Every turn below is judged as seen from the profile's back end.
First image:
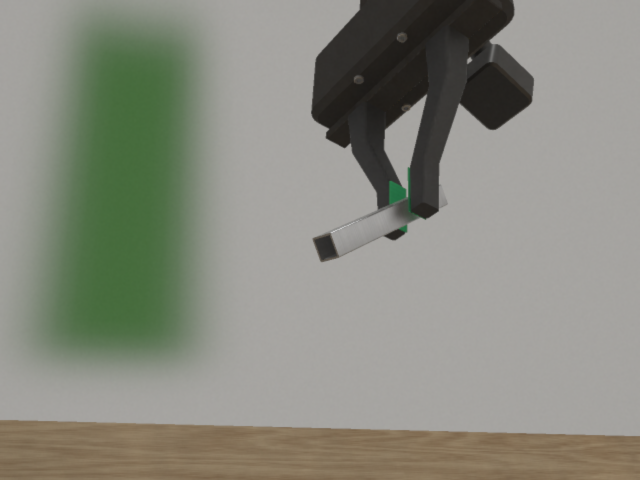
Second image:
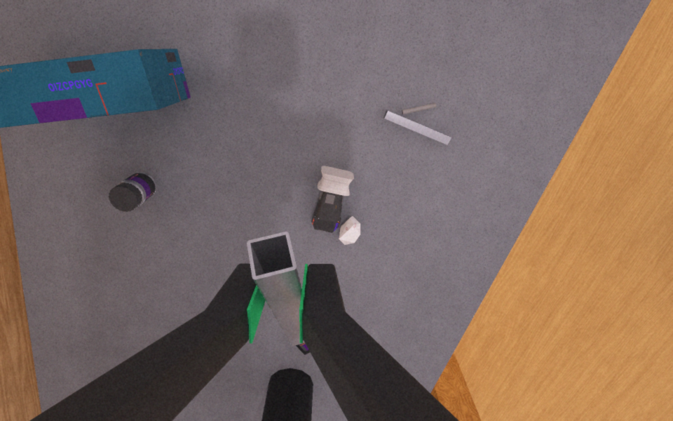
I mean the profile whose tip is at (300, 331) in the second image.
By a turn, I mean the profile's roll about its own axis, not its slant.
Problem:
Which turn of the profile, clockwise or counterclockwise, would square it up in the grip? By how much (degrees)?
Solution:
Clockwise, 15°

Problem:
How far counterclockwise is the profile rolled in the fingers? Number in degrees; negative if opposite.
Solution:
15
